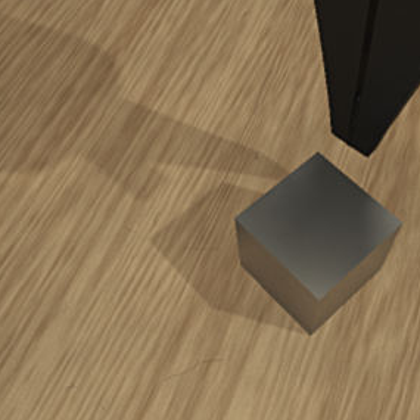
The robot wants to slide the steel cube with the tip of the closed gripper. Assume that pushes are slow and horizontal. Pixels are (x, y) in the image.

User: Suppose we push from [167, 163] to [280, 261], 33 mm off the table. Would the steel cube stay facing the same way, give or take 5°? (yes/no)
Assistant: no
